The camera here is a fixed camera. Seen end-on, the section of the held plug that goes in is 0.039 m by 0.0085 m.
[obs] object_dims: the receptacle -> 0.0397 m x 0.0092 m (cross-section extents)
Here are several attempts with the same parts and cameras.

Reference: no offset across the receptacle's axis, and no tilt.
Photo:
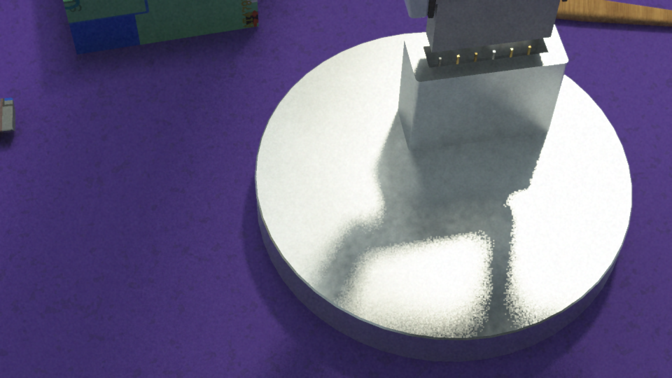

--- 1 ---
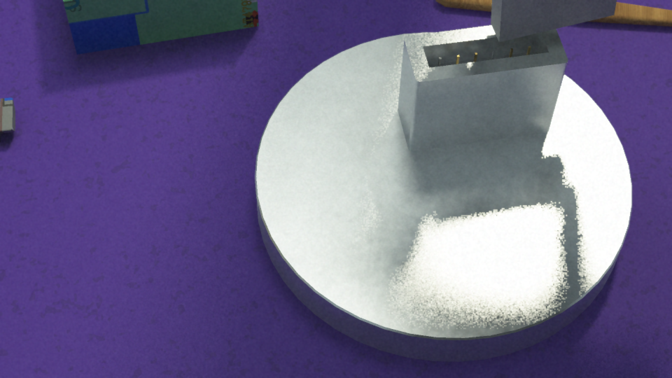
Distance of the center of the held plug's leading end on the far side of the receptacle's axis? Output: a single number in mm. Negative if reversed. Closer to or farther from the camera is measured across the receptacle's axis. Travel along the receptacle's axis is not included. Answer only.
14.0
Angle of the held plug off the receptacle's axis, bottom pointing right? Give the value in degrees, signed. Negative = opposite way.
5
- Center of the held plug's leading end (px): (552, 20)
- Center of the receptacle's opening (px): (485, 49)

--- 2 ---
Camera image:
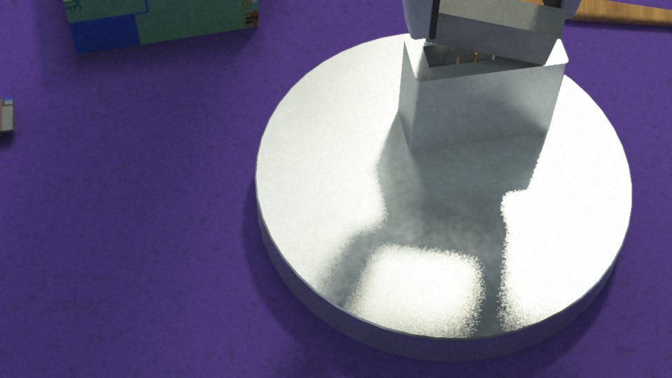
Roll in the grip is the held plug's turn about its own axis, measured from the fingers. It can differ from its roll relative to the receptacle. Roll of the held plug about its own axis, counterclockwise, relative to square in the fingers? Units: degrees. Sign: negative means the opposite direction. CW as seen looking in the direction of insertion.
-22
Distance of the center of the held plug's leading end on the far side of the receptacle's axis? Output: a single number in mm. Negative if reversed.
0.1
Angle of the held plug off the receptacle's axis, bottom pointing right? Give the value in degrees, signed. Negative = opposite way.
-3
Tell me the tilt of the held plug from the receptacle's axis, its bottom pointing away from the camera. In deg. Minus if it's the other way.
19
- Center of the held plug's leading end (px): (487, 41)
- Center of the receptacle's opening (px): (485, 49)

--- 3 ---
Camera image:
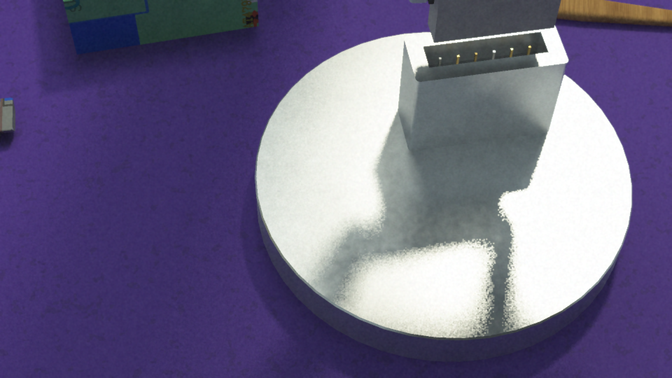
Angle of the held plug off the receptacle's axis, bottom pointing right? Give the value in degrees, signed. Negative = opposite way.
0
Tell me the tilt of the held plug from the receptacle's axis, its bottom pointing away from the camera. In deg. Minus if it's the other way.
-1
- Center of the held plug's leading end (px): (490, 26)
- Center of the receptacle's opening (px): (485, 49)

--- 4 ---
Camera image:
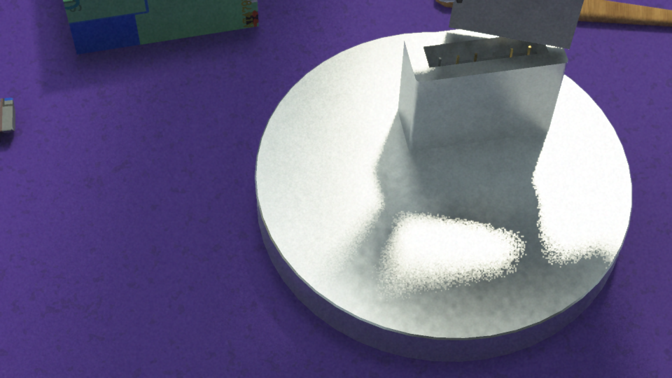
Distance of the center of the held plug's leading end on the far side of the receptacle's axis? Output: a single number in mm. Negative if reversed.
5.0
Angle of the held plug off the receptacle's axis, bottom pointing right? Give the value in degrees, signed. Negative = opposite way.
-2
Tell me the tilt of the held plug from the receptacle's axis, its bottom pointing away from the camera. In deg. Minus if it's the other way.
-8
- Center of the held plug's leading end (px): (509, 30)
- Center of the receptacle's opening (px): (485, 49)

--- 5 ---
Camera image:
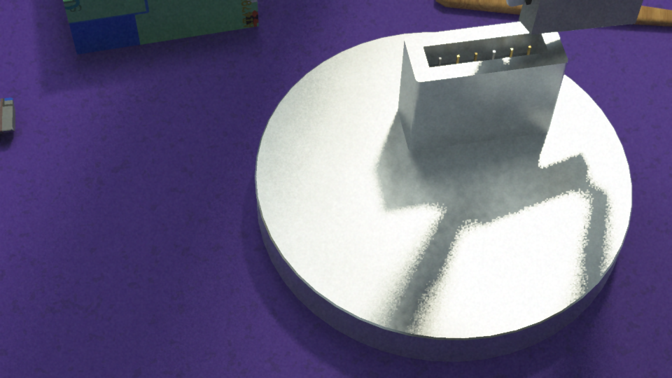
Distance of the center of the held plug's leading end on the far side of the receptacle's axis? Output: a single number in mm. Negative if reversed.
13.5
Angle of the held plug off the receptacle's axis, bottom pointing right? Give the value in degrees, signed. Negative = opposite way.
-2
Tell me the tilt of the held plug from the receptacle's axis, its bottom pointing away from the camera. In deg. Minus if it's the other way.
-16
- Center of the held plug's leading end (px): (577, 22)
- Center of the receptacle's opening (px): (485, 49)

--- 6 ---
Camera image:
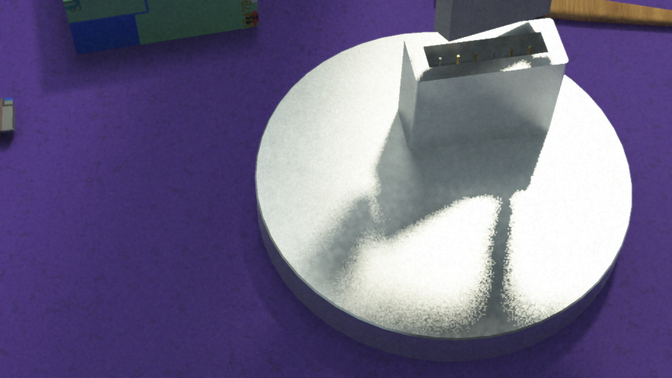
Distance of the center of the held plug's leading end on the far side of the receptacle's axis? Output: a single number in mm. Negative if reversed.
4.0
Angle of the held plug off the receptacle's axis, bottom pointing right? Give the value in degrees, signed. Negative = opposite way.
3
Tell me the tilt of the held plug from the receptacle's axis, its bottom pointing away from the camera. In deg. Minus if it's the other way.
-17
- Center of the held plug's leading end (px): (492, 22)
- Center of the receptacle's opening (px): (485, 49)

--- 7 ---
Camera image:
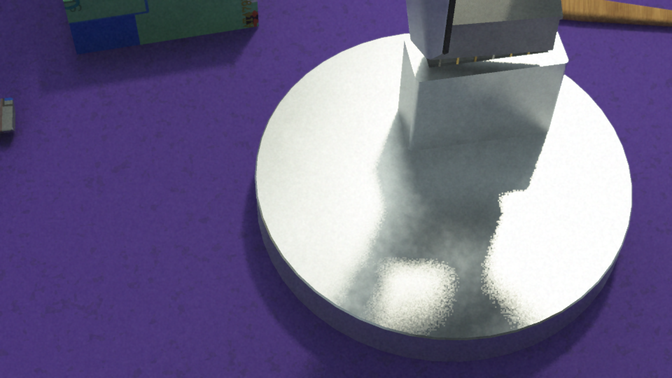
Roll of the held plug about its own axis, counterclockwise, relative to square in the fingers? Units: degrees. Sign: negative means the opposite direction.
-28
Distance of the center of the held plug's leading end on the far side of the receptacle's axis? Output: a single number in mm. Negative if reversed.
-2.9
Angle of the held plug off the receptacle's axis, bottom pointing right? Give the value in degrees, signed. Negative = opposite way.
2
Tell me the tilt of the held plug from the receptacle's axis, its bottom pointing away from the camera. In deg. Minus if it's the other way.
17
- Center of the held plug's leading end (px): (489, 43)
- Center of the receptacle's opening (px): (485, 49)
